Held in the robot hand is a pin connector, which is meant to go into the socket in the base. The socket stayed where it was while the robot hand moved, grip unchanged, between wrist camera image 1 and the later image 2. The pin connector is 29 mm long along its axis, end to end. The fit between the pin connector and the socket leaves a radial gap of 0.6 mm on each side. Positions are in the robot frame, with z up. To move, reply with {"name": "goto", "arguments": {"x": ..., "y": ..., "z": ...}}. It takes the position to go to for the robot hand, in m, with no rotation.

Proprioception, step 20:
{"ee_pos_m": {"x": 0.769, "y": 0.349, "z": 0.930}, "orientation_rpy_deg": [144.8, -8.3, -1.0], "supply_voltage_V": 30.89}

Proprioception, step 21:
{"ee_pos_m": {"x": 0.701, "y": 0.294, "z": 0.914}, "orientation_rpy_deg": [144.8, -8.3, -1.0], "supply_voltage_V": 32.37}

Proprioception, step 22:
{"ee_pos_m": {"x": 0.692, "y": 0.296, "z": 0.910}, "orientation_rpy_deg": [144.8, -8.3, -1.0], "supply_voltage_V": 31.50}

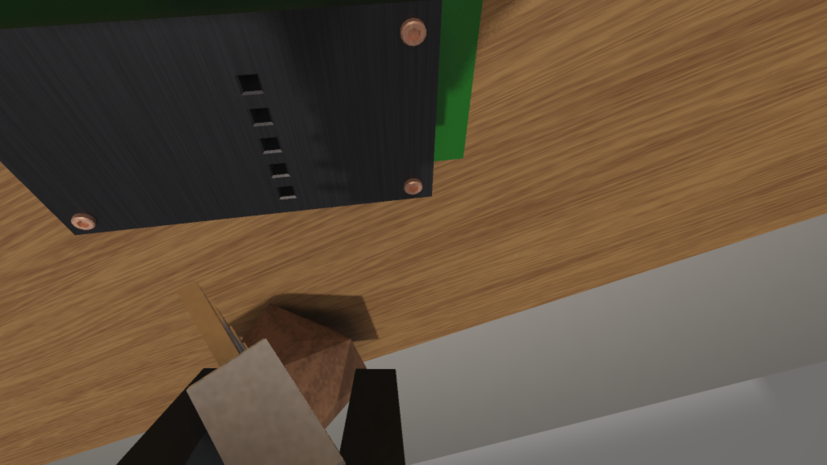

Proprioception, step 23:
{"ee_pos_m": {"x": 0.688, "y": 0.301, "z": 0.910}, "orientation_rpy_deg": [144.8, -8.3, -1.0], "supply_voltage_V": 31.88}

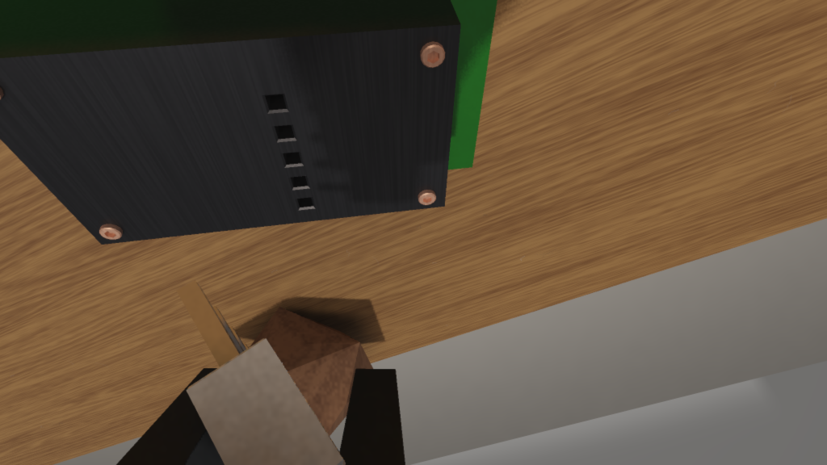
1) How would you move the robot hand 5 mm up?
{"name": "goto", "arguments": {"x": 0.688, "y": 0.301, "z": 0.915}}
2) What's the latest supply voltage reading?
31.88 V
